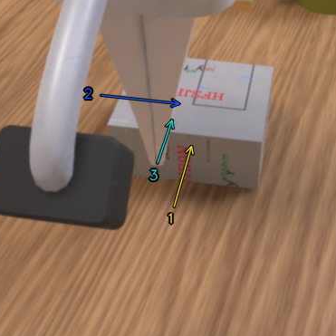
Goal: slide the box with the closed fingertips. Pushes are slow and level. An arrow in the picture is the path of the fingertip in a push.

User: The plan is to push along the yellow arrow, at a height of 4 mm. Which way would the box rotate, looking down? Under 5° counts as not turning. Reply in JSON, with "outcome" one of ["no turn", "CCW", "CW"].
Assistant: {"outcome": "no turn"}
